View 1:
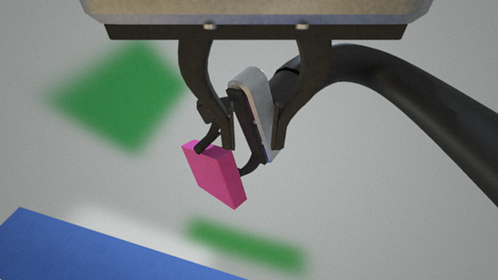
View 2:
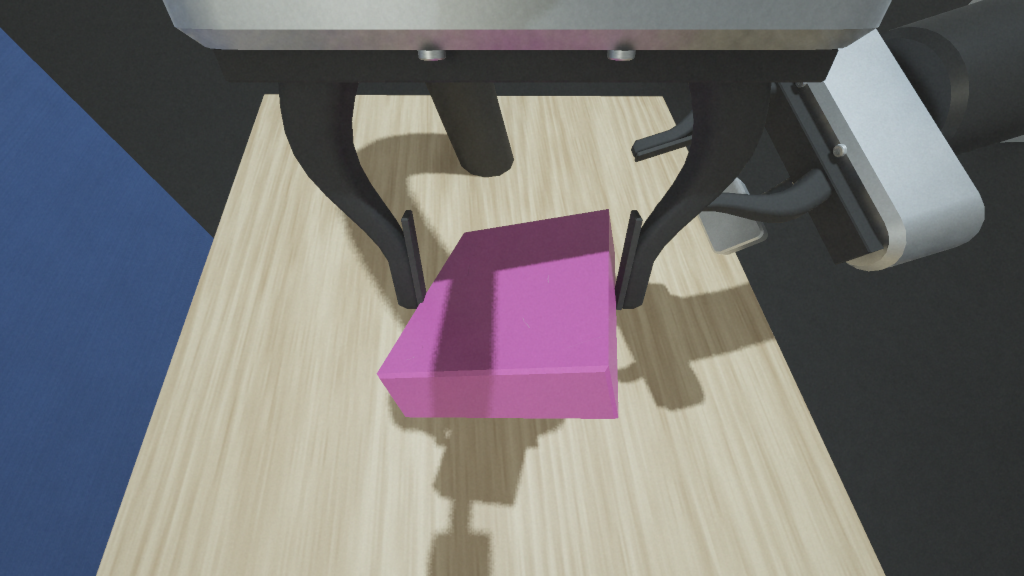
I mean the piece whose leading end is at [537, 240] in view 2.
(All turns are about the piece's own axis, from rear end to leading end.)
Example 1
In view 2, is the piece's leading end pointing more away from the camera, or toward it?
away
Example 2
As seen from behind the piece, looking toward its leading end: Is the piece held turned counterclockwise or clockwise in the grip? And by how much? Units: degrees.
counterclockwise, 16°
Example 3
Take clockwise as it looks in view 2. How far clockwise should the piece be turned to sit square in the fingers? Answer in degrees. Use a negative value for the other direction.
16
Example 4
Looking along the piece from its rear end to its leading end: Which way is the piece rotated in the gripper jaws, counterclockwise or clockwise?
counterclockwise
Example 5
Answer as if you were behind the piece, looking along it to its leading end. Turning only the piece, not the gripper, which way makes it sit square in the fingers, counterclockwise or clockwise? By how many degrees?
clockwise, 16°
